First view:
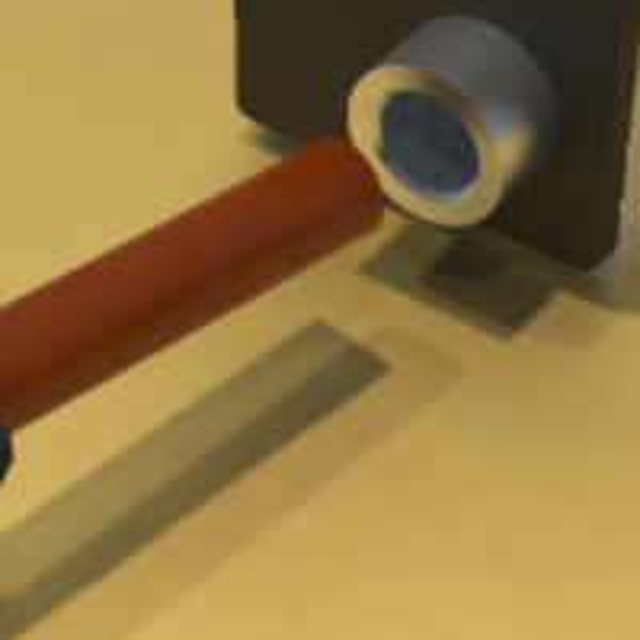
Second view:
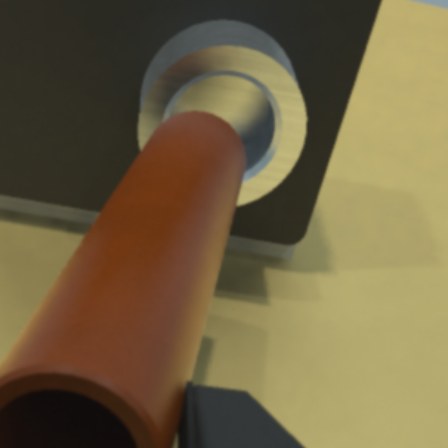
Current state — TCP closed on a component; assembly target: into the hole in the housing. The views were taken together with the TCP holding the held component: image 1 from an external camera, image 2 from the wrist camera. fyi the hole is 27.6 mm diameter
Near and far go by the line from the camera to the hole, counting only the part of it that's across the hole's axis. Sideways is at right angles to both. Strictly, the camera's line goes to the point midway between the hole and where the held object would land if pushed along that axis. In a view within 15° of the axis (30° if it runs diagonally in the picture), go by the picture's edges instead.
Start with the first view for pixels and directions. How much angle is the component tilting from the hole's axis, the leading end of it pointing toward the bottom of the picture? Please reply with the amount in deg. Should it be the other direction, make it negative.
+11
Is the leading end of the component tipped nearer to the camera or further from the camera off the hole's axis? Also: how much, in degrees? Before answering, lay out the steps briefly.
If it were straight, the component would be seen about 51° from end-on
It's seen about 52° from end-on
Its rear end leans 52 - 51 = 1° further from the camera, so its leading end points nearer to the camera
Final answer: nearer, 1°
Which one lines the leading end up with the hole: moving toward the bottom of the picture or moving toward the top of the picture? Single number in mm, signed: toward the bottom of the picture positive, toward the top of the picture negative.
+5.2
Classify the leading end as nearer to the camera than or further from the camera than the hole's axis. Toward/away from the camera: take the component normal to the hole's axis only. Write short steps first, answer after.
The first view: leading end at [345, 187], hole at [424, 146]
The second view: leading end at [194, 162], hole at [221, 131]
Let g be the gap along the axis, d the offset away from the first view's camera, and s the offset downward in the first view
s ≈ -5.2 mm
In the first view it looks 19.4 mm out along the axis: 0.75 g + 0.66 d = 19.4
In the second view it looks -7.2 mm across the axis (right is positive): -0.81 d + 0.59 s = -7.2
Solving: g = 21.4 mm, d = 5.1 mm
Final answer: further
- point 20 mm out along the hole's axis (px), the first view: [374, 191]
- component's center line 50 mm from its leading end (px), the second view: [164, 229]
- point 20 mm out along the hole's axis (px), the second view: [224, 160]
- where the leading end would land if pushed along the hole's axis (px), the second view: [192, 131]
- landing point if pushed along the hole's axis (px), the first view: [398, 139]
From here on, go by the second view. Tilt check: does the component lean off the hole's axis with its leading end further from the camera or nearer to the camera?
further
